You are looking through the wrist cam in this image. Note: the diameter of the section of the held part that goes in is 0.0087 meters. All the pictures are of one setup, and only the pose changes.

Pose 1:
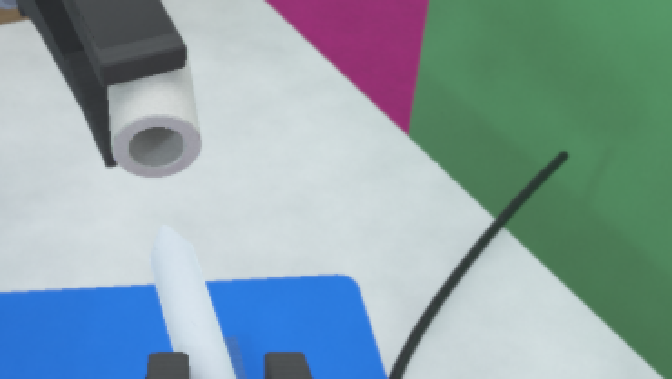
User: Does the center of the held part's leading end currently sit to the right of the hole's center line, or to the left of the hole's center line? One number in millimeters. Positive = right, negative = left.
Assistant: -0.2
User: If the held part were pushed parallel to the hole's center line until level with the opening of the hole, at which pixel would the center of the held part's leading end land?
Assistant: (156,154)
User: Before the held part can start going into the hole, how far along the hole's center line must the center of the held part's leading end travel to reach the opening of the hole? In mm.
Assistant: 20.4 mm

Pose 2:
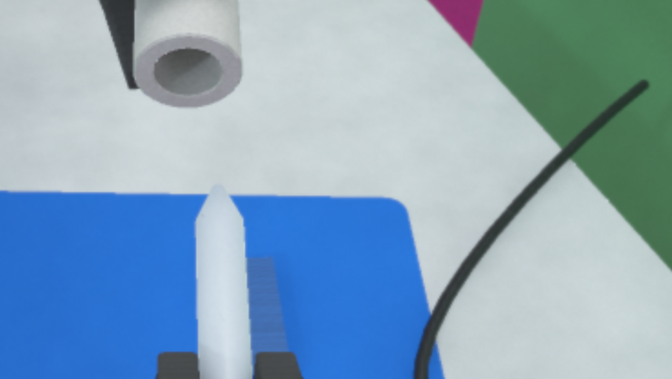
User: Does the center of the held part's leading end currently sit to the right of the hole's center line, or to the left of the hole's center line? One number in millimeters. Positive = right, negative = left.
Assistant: 4.7
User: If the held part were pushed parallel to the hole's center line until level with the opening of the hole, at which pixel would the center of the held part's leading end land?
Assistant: (216,158)
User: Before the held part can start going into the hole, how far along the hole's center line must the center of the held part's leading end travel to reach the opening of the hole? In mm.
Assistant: 6.7 mm

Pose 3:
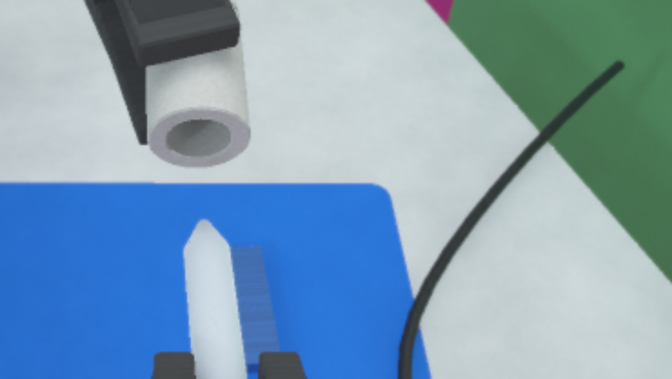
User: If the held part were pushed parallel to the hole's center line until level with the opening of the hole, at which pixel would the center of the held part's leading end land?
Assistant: (202,198)
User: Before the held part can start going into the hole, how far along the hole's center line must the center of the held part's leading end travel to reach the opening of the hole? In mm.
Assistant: 5.8 mm

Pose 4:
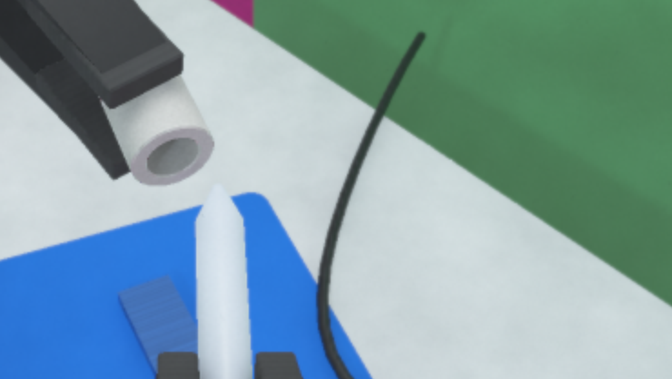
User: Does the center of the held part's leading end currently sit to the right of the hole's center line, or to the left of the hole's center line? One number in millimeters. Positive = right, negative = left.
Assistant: 5.4
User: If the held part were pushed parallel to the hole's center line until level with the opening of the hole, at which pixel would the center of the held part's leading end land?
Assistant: (179,108)
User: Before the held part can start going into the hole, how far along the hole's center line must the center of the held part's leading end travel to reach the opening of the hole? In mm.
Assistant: 20.8 mm

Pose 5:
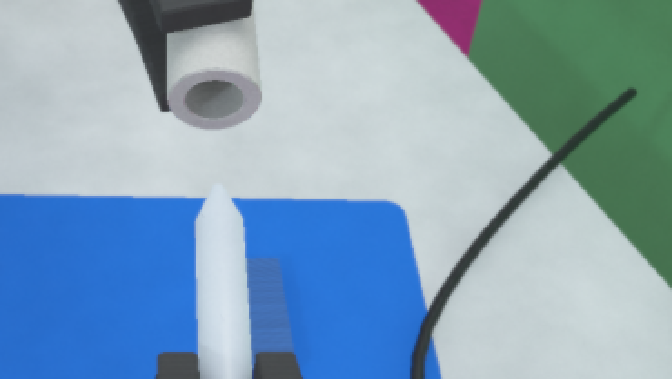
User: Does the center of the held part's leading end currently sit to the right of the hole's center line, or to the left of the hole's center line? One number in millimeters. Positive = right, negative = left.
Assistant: 0.0
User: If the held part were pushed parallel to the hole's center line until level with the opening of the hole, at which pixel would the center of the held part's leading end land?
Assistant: (214,101)
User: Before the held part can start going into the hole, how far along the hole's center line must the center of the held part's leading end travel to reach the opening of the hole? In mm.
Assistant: 21.2 mm

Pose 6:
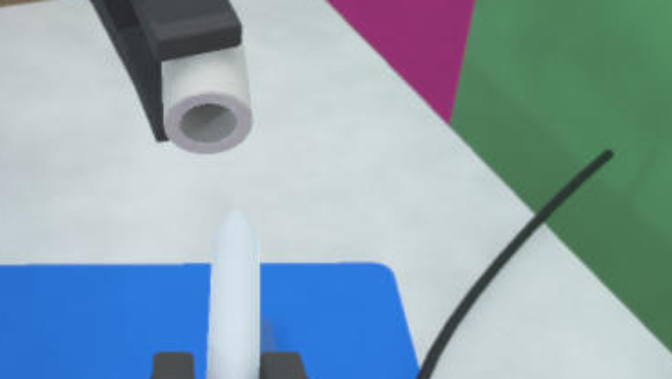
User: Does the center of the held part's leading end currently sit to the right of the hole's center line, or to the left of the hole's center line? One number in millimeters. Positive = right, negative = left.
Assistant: 4.0
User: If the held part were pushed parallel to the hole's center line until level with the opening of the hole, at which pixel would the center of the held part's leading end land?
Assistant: (227,124)
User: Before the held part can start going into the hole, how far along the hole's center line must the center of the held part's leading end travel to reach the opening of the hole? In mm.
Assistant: 24.4 mm

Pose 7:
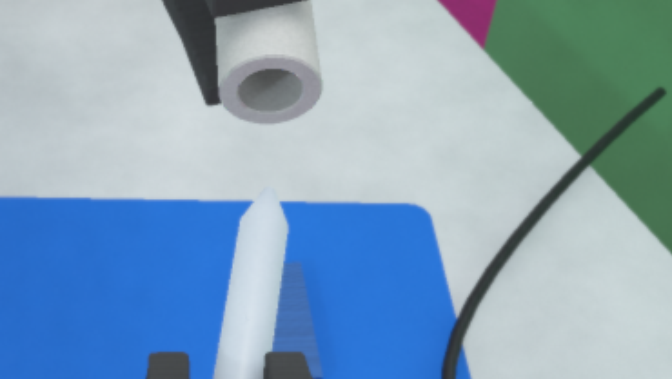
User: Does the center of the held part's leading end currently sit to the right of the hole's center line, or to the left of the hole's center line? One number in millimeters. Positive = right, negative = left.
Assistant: -1.7
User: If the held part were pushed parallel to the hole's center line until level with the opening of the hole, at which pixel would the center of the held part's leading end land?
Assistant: (265,143)
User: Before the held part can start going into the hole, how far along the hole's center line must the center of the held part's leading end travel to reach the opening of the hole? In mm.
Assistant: 11.0 mm

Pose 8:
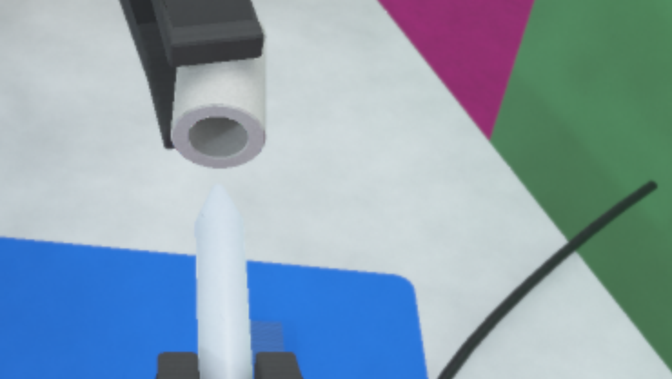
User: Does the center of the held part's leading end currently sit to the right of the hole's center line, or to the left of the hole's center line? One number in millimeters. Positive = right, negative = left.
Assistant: 0.5
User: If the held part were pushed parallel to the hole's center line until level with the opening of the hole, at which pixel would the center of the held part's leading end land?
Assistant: (220,132)
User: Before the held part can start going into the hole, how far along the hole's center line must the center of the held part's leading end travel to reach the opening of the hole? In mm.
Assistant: 14.0 mm
